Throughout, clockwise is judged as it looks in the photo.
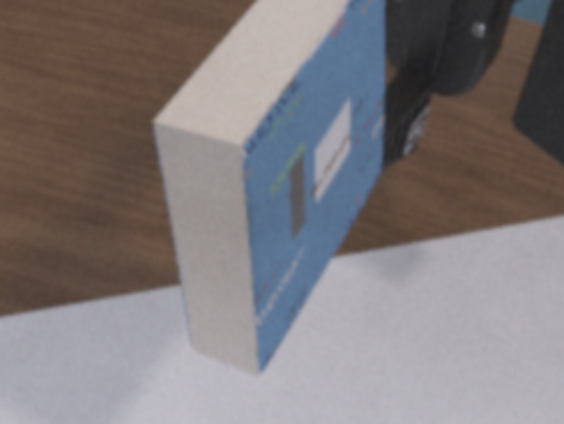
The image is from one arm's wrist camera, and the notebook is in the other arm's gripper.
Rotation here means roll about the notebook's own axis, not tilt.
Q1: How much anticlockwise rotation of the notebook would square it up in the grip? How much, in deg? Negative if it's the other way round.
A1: -9
